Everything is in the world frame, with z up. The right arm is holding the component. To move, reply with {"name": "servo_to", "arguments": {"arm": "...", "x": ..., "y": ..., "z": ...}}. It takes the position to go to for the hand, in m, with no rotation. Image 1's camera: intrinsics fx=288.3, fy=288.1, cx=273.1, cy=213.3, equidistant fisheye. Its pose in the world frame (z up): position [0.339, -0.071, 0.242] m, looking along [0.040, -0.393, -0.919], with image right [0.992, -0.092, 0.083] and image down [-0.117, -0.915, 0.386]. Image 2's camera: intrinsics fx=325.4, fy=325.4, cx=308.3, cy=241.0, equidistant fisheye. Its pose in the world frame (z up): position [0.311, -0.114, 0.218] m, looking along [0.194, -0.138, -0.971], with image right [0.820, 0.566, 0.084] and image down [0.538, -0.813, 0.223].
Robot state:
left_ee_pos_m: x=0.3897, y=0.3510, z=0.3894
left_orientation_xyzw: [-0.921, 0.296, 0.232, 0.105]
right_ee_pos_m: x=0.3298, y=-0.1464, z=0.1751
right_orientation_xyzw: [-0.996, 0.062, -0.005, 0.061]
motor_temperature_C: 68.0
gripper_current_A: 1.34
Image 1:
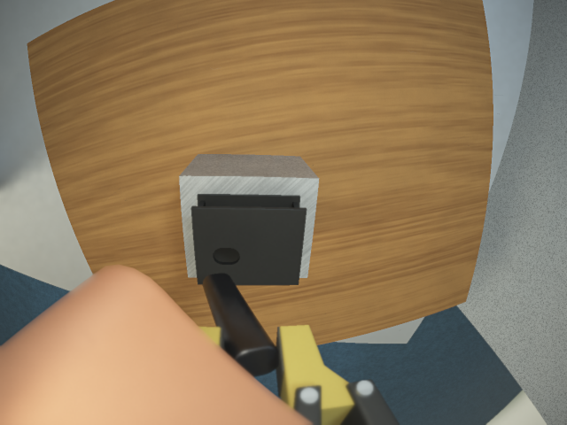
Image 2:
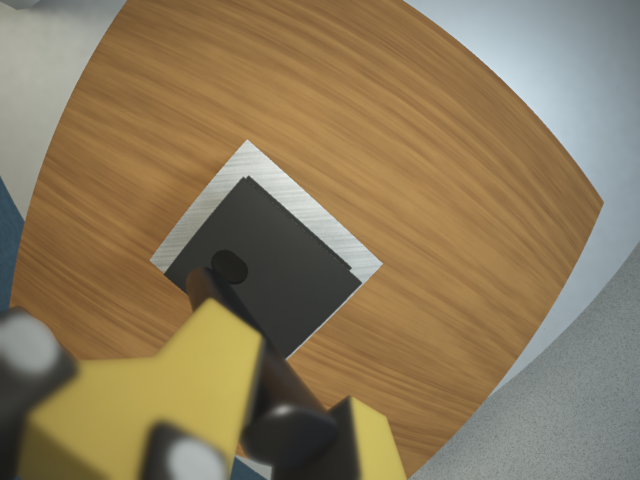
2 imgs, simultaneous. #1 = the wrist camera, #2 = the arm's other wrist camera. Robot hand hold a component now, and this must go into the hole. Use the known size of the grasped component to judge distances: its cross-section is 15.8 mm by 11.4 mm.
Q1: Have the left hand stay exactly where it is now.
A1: {"name": "servo_to", "arguments": {"arm": "left", "x": 0.3897, "y": 0.3510, "z": 0.3894}}
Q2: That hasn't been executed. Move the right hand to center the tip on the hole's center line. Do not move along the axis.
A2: {"name": "servo_to", "arguments": {"arm": "right", "x": 0.3332, "y": -0.1456, "z": 0.1751}}
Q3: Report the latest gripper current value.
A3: 1.34 A
